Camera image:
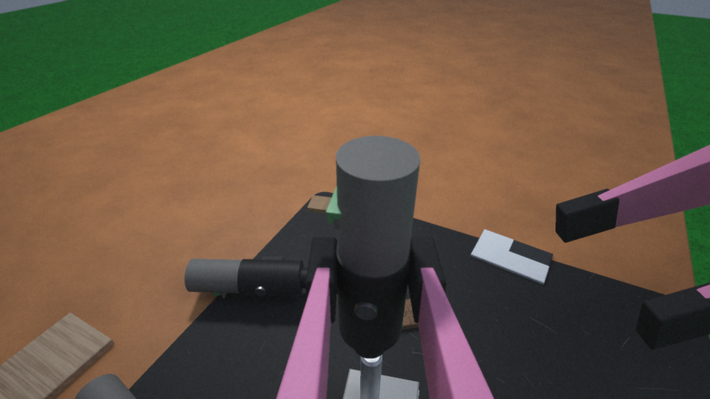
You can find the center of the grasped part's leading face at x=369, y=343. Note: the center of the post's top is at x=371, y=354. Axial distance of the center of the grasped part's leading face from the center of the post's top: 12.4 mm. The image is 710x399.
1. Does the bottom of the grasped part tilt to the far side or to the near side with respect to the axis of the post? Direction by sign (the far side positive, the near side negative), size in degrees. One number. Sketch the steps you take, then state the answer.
Bottom at x=369, y=343
50 mm back along its center line: x=372, y=268
If it were straight, that would be at x=372, y=268
The difference has a component of 0.0 px to the far side
At about 1.98 px/mm, that's 0.0 / 1.98 = 0.0 mm
Its top leans asin(0.0 / 50) = 0° that way
Answer: 0
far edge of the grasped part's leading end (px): x=370, y=328
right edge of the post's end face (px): x=379, y=355
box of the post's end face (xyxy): [363, 347, 379, 362]
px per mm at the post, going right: 2.1
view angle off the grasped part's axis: 32 degrees
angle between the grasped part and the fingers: 83 degrees
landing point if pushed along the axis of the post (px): x=368, y=358
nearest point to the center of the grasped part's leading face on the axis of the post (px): x=372, y=340
